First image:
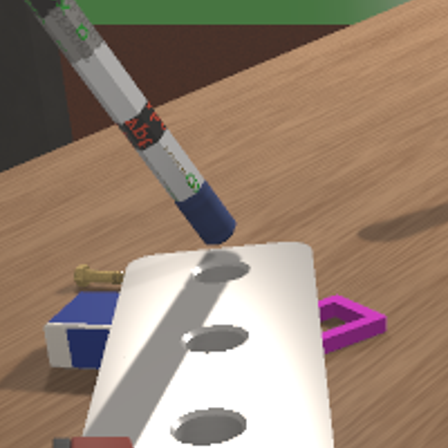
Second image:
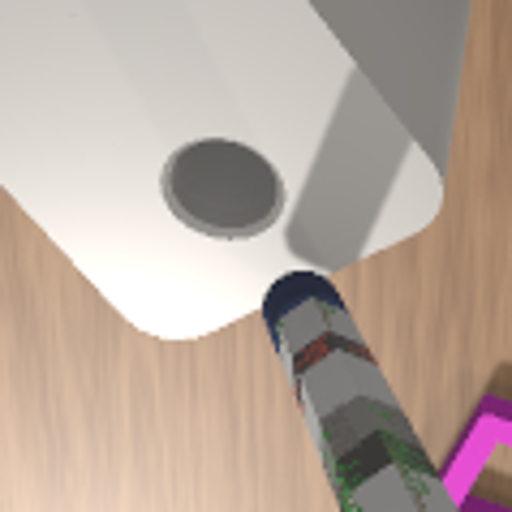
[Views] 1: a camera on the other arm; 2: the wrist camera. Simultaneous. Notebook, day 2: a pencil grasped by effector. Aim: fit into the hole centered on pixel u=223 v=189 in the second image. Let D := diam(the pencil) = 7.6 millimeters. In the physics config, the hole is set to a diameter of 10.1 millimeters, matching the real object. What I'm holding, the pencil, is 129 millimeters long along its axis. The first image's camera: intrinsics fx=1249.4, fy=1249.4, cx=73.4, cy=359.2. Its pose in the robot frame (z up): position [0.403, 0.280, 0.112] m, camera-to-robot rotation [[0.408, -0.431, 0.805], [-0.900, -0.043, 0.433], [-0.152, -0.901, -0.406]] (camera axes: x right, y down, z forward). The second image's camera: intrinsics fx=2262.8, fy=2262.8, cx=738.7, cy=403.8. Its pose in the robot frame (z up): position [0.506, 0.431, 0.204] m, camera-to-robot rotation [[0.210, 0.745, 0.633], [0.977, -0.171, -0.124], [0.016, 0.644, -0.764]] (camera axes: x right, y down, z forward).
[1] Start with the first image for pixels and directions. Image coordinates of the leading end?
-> (222, 235)

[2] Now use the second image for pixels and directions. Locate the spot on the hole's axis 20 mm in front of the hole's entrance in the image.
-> (187, 319)

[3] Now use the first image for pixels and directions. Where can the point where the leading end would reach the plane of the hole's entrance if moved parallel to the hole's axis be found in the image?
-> (223, 247)

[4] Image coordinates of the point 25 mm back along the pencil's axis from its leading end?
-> (154, 143)

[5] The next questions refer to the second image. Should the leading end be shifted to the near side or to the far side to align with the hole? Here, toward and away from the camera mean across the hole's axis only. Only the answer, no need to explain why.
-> near side

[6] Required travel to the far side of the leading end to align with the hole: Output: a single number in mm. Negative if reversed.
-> -9.5

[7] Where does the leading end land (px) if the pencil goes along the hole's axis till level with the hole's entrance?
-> (304, 290)

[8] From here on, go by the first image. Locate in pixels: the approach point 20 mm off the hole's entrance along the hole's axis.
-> (208, 172)

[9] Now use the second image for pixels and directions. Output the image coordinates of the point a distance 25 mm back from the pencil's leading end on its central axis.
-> (330, 368)

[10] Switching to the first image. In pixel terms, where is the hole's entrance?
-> (219, 271)

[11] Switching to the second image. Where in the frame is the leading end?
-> (301, 306)

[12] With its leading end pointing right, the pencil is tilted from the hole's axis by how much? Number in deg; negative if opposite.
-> -7.3

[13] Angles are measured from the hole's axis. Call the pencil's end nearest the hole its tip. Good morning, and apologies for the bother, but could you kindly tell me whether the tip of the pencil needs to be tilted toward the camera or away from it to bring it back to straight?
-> Toward

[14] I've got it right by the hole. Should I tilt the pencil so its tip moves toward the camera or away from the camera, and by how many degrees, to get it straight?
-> Tip toward the camera, 27.9°

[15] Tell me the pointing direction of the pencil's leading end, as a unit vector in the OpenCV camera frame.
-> [-0.28, -0.26, 0.92]
